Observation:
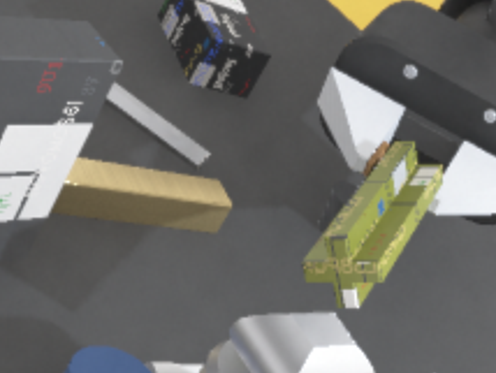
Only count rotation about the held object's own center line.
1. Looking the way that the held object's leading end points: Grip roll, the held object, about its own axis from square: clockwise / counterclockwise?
Clockwise

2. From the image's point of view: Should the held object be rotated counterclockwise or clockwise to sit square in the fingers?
Clockwise
